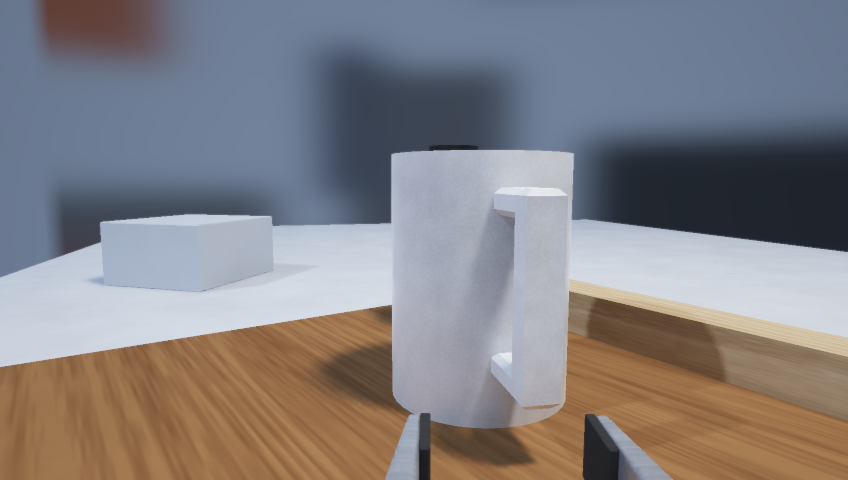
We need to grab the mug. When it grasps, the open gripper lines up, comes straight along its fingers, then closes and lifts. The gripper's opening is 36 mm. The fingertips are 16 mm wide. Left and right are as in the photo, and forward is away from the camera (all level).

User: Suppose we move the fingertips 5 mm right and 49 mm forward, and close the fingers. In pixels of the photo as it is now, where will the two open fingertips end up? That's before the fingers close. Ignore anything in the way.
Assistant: [443, 369] and [552, 370]

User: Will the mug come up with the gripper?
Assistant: Yes
